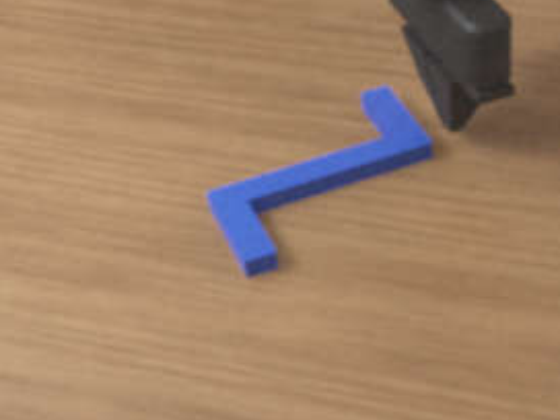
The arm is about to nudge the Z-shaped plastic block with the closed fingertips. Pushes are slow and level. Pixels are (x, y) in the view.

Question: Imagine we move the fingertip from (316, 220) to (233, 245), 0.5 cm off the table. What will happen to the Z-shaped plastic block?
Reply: It slides, and turns clockwise by about 5° (seen from above).
